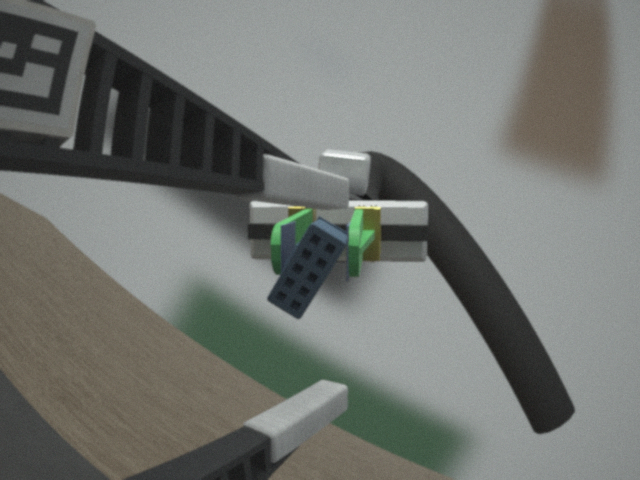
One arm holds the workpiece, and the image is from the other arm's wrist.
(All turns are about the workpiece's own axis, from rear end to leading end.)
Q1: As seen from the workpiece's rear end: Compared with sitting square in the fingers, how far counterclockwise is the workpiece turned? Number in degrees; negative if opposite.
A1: 31.1
